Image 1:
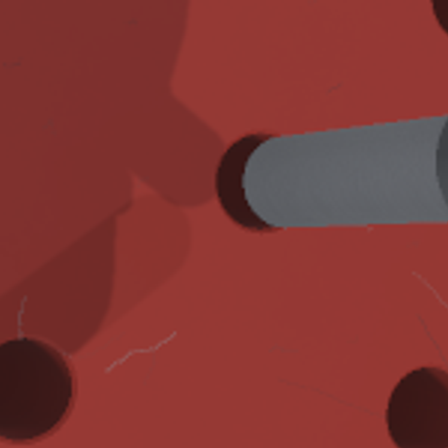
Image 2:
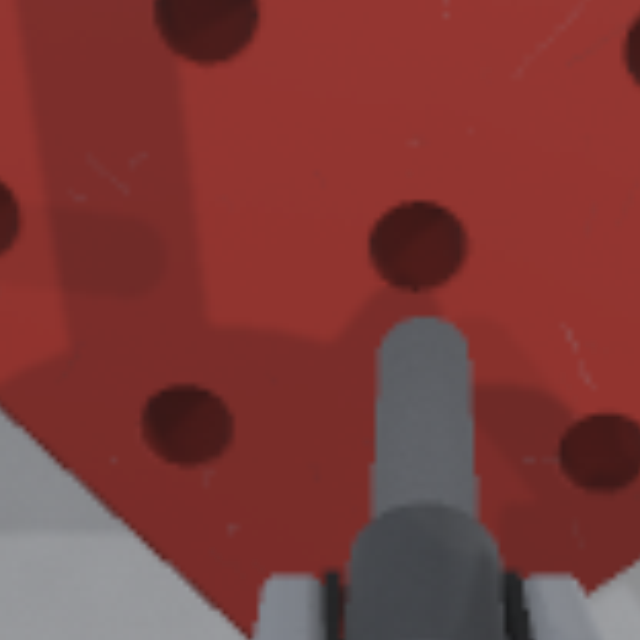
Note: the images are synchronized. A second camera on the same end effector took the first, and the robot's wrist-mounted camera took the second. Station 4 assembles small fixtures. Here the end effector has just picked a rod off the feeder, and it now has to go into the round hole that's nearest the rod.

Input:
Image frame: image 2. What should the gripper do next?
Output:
Tilt the rod's back end 3° to the right, pivoting on its leading end. Shift the rod 0.9 mm to the right and 5.2 mm toward the viewer. Then push it straight in.
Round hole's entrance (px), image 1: (262,181)
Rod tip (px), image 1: (285,182)
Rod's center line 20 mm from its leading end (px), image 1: (380,174)
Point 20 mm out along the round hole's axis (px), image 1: (346,185)
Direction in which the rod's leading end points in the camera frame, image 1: [-0.52, 0.02, 0.85]
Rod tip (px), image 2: (423,357)
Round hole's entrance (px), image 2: (417,248)
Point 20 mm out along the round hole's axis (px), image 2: (428,324)
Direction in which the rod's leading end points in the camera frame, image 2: [0.06, -0.48, 0.87]
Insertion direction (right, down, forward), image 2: [0.00, -0.49, 0.87]
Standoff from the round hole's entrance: 16.6 mm
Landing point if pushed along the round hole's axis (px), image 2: (415,292)
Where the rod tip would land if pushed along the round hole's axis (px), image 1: (218,178)
